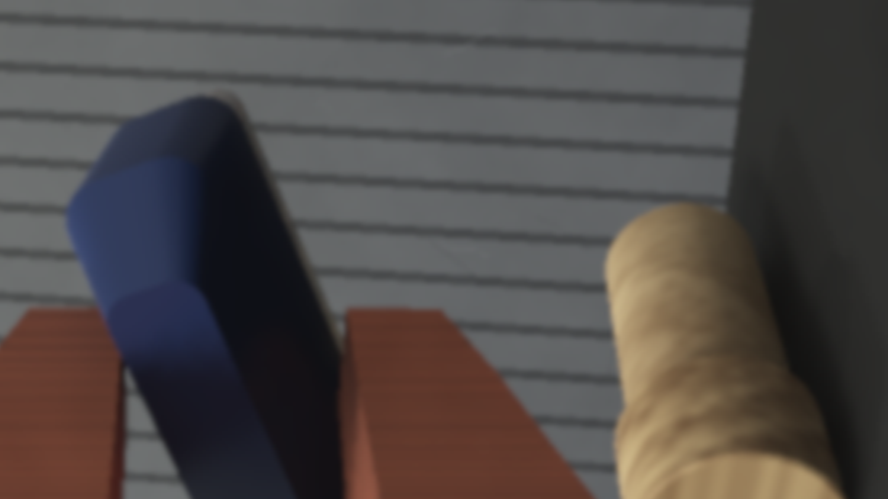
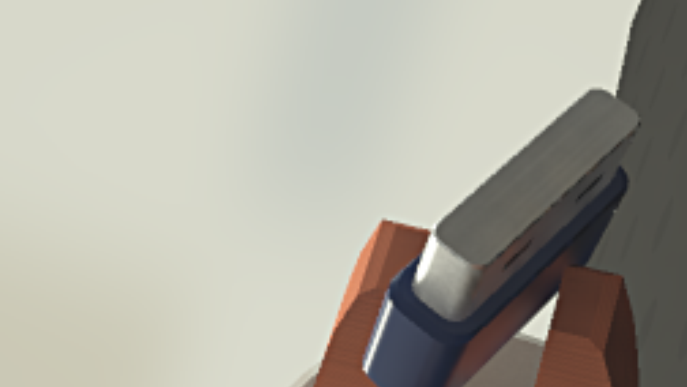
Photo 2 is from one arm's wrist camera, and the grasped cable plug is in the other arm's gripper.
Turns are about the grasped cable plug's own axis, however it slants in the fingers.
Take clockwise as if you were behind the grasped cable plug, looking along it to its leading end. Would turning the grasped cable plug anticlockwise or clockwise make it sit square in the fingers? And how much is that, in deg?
Clockwise, 24°
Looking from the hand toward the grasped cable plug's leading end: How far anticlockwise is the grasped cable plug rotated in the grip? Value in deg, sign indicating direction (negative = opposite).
24
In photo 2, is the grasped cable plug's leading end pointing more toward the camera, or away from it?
Toward
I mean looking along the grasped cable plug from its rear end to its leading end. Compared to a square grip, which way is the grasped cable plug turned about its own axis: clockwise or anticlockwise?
Anticlockwise
